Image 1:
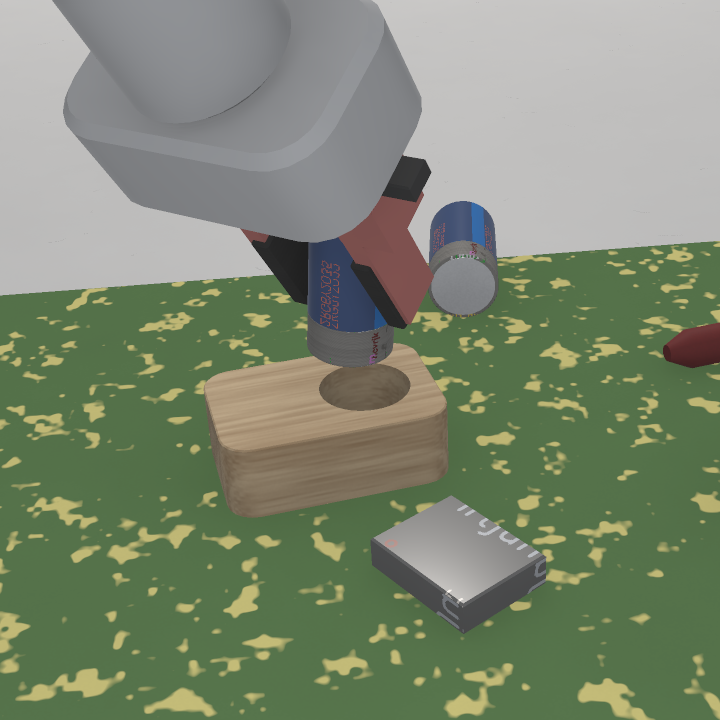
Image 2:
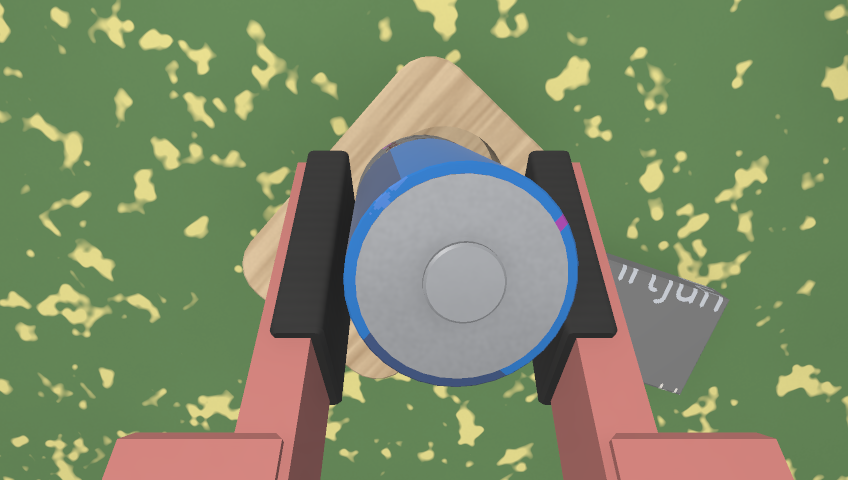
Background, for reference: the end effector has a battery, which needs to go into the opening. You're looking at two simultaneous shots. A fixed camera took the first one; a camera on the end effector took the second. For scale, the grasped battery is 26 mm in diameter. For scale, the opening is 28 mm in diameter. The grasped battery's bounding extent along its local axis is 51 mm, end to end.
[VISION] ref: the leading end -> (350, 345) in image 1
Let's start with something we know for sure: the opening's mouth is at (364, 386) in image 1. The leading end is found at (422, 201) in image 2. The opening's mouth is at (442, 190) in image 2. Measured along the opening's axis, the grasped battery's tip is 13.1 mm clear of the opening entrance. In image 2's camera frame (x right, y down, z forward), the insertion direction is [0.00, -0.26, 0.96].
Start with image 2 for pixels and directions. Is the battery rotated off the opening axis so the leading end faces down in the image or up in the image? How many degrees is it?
1° down

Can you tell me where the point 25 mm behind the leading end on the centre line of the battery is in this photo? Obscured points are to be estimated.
(437, 229)

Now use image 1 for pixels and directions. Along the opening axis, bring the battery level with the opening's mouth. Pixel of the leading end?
(352, 382)

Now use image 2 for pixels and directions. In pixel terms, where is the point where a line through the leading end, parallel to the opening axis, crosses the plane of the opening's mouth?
(422, 189)

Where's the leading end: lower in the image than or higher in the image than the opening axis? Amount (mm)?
0.2 mm higher

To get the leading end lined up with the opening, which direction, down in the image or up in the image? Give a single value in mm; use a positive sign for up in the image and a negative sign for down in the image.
-0.2

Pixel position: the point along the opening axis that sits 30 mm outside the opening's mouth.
(448, 221)

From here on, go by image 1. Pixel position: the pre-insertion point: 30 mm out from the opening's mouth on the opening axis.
(359, 298)

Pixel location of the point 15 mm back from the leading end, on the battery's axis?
(351, 301)

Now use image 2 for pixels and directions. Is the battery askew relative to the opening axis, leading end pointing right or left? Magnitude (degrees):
5° left

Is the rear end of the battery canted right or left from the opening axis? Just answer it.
Right

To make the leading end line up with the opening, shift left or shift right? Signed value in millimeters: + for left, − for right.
-4.5

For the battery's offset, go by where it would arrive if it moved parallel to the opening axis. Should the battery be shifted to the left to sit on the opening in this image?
No

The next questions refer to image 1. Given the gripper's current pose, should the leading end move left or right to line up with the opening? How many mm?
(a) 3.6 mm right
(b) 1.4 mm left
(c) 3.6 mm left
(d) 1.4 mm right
a

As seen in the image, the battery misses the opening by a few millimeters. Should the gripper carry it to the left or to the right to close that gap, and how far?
To the right, 3.6 mm
